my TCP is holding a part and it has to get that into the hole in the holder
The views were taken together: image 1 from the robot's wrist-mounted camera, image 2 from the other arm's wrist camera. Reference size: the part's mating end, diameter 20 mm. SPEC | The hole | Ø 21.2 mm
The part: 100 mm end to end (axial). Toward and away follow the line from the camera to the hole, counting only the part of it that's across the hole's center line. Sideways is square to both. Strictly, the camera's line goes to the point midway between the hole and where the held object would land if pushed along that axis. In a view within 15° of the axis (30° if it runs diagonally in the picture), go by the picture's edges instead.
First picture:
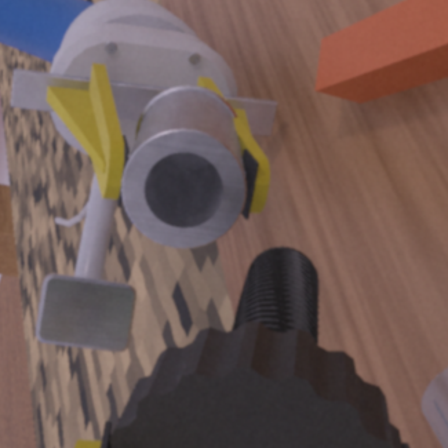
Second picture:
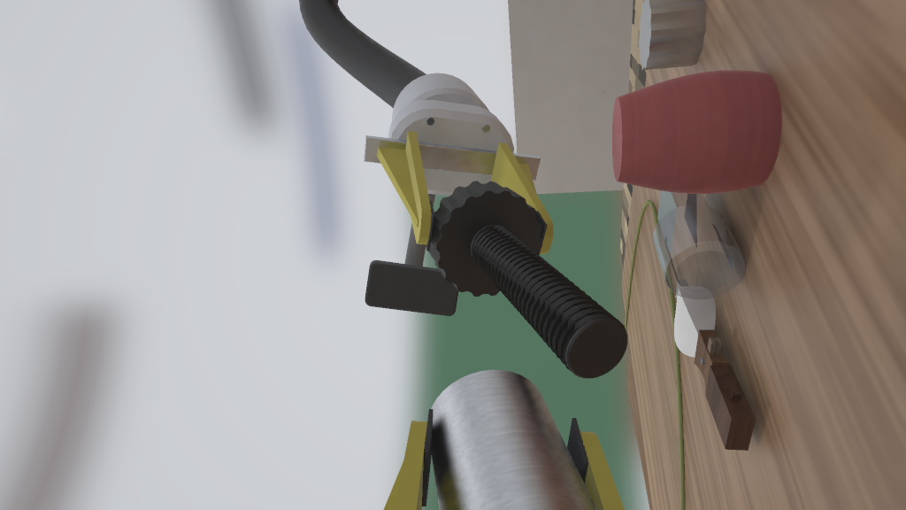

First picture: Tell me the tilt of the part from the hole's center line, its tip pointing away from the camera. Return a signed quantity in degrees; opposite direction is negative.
3.1

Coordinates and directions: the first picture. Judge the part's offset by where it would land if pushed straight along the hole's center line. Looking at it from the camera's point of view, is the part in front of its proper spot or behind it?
behind

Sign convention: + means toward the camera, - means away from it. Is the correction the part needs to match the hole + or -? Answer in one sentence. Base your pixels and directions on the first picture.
The correction is +.

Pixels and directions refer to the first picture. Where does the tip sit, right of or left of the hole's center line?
right

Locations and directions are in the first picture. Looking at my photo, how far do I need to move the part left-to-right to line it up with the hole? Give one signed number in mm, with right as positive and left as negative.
-24.3 mm

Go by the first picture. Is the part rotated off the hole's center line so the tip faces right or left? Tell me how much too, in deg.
7.8° right

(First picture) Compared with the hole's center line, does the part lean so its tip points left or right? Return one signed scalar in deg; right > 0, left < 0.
7.8
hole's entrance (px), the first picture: [183, 190]
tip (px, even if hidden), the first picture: [282, 279]
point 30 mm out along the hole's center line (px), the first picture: [180, 228]
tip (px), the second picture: [598, 350]
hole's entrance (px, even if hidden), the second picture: [486, 418]
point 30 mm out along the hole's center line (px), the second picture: [468, 357]
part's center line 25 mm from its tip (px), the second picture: [556, 308]
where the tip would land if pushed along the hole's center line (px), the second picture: [600, 353]
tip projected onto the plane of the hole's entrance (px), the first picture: [281, 276]

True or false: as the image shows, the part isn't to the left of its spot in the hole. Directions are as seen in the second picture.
True
